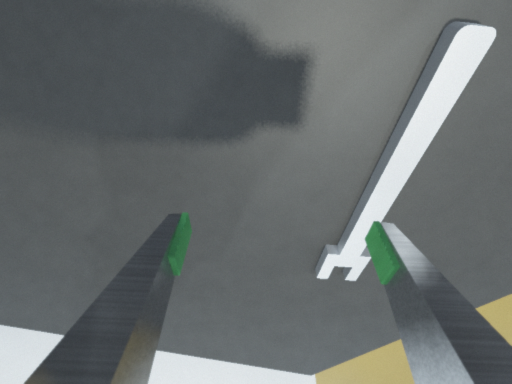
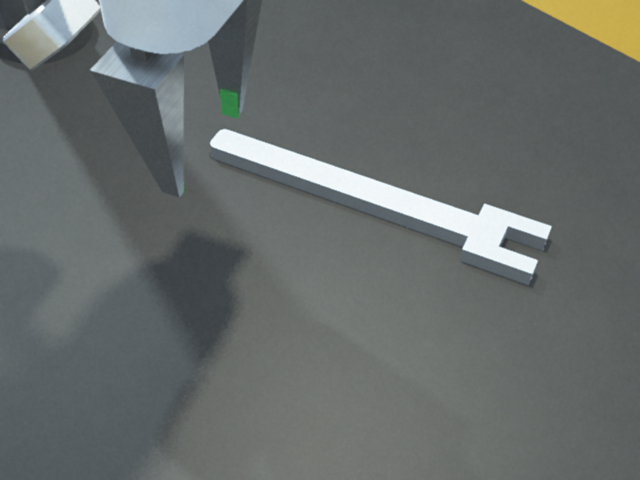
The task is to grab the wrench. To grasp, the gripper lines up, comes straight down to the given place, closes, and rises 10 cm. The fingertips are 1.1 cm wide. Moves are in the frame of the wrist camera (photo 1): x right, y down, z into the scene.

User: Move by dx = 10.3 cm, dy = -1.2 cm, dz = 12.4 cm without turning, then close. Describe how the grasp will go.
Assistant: It's held firmly, and lifts cleanly.

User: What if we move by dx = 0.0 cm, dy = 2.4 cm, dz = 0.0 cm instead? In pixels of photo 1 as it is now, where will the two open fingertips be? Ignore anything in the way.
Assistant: (190, 285) and (368, 292)

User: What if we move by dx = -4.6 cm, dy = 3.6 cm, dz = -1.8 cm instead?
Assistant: (30, 343) and (249, 352)
